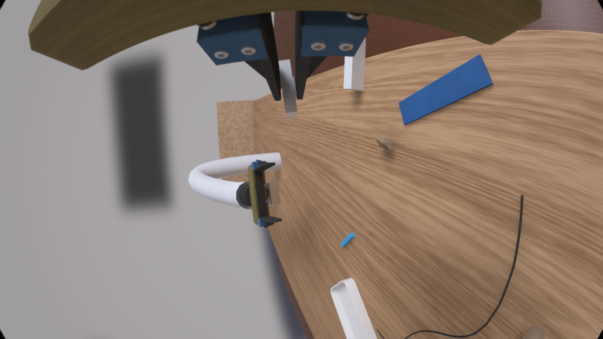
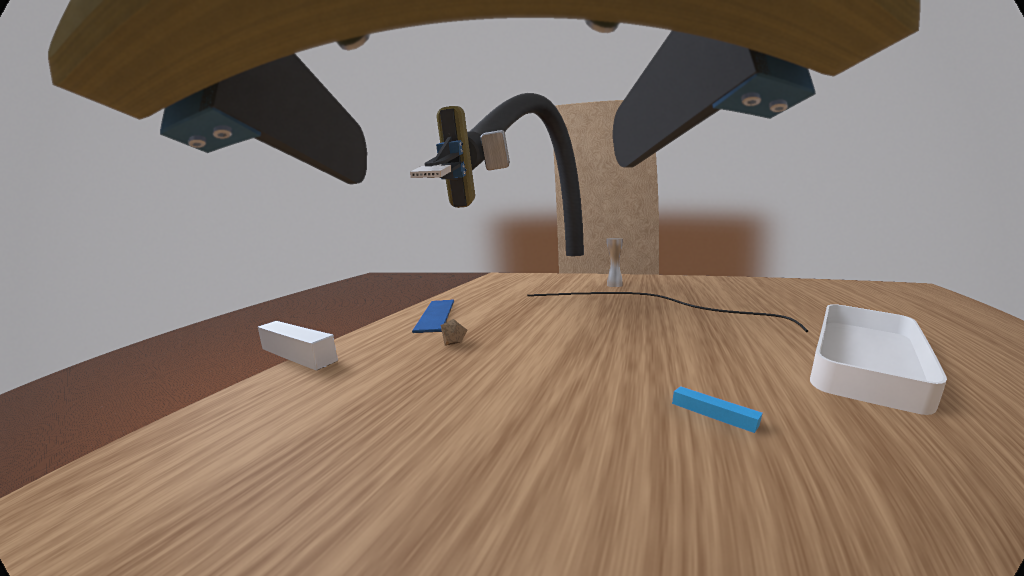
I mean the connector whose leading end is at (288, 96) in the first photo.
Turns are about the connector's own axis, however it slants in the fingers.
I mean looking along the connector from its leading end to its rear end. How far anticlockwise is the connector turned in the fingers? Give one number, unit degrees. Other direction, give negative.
-5

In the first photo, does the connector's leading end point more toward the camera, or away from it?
Away

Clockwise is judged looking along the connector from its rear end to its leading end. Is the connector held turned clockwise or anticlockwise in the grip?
Anticlockwise

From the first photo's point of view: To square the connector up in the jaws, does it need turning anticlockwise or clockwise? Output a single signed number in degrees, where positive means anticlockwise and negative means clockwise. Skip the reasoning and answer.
-5
